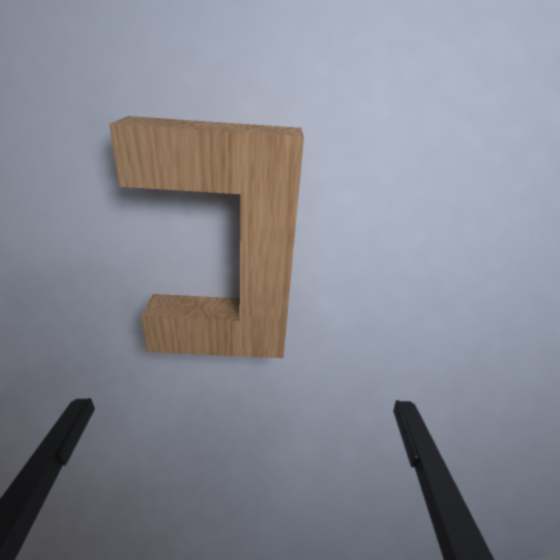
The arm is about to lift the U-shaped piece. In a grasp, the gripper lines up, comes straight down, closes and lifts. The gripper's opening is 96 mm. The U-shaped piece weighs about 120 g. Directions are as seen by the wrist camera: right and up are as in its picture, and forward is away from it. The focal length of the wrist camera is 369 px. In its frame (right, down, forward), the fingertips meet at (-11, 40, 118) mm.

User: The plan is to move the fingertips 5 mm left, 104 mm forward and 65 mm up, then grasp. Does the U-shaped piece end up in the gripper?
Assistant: Yes.

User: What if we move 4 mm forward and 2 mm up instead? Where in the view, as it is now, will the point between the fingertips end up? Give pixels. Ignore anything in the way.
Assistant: (245, 393)

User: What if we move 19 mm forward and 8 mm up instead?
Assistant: (249, 364)

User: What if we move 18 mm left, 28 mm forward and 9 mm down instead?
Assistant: (204, 403)

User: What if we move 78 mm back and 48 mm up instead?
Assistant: (175, 207)
